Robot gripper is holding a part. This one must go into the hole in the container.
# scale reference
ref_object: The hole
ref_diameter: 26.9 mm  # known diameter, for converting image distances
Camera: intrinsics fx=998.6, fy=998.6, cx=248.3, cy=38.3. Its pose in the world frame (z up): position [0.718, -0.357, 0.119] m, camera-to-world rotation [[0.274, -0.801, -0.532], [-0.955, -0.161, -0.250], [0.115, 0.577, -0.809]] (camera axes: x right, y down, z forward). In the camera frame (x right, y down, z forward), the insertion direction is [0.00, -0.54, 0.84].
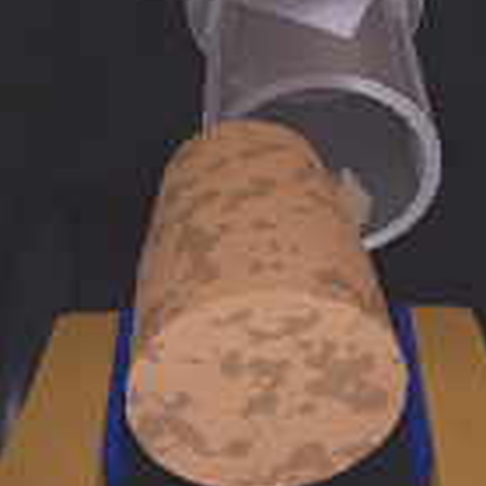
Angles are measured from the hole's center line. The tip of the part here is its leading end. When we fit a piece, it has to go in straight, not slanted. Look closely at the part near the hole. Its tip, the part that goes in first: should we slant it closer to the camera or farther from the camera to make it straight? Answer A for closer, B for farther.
A

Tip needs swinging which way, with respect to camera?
Toward the camera.

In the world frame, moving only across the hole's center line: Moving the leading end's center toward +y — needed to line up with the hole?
No

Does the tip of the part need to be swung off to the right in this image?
Yes.

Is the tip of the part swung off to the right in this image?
No.

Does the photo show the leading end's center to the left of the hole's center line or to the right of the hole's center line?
Left

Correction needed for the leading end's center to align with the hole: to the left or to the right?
Right

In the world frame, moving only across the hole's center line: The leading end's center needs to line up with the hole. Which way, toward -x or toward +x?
+x

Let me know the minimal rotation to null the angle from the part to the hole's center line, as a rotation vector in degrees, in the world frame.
[-3, -5, 1]

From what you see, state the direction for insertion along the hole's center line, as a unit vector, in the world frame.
[-0.01, -0.12, -0.99]

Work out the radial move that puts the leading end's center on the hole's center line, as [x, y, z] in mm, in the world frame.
[3.5, -9.1, 1.1]

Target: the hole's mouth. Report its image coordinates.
(320, 172)

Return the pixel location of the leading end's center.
(244, 189)

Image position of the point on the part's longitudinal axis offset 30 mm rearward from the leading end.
(264, 370)

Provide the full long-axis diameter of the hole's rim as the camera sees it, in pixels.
208 px

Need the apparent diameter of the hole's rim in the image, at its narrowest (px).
159 px

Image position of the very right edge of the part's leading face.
(325, 182)

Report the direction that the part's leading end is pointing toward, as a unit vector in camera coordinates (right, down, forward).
[-0.07, -0.48, 0.87]

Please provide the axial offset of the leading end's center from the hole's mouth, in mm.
2.2 mm

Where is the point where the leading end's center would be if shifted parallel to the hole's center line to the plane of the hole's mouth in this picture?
(244, 177)

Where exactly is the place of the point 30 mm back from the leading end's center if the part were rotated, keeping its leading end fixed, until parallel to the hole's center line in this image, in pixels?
(243, 385)
